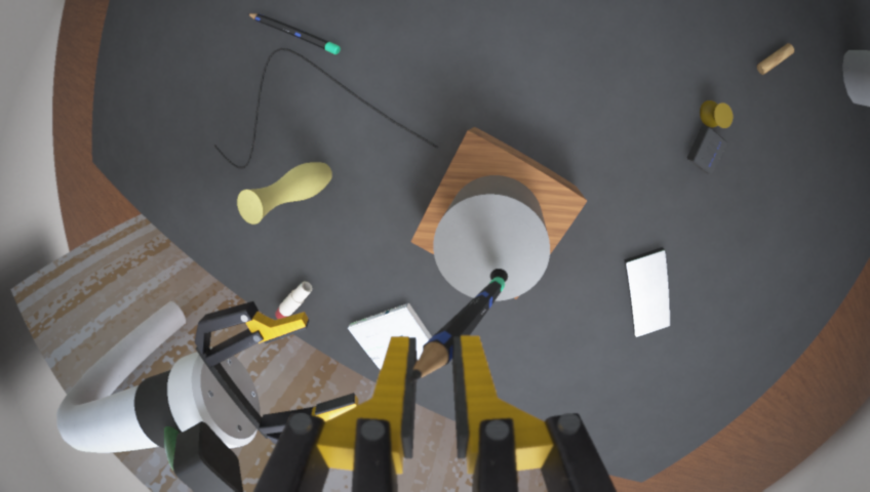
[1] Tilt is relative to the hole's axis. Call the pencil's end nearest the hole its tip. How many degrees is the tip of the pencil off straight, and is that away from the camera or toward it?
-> 20.3°, away from the camera

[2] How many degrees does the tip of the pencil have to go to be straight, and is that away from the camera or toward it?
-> 20.3°, toward the camera

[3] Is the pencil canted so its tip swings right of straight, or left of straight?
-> Right

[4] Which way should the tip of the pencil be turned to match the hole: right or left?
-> Left
